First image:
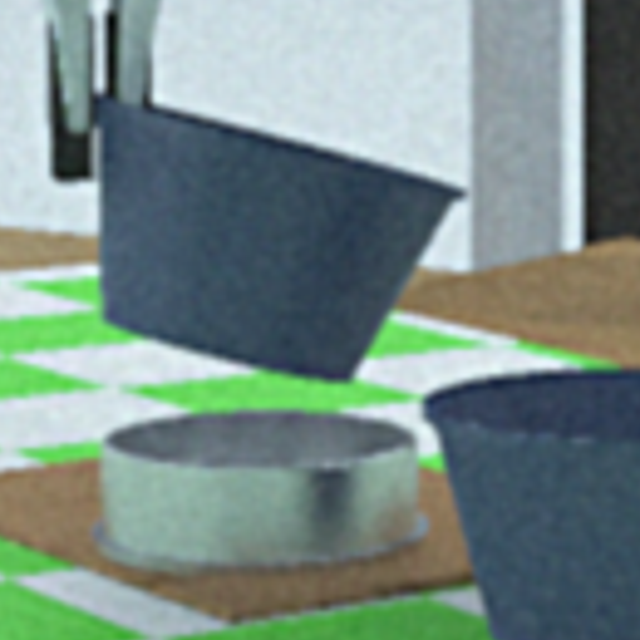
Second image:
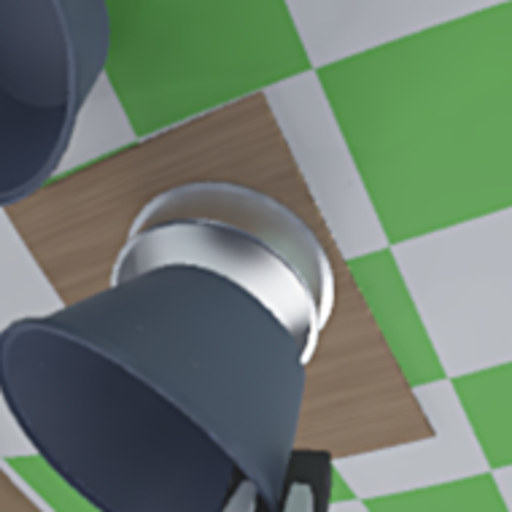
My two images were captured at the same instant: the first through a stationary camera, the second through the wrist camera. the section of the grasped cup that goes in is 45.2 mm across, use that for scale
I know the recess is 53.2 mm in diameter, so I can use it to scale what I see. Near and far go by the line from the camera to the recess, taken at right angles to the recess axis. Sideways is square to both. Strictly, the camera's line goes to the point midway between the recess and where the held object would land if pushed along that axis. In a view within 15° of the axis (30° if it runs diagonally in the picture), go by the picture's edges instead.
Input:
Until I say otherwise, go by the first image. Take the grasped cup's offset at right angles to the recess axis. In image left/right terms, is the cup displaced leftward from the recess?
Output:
Yes
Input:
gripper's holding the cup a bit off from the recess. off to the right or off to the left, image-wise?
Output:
to the left
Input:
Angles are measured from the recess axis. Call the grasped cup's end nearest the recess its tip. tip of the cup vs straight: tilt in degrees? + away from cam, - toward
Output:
-4.3°
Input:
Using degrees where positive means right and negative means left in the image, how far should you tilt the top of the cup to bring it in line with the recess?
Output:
-15.0°
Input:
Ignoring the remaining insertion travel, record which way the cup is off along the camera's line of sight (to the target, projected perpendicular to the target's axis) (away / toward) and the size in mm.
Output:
Toward, 5.0 mm
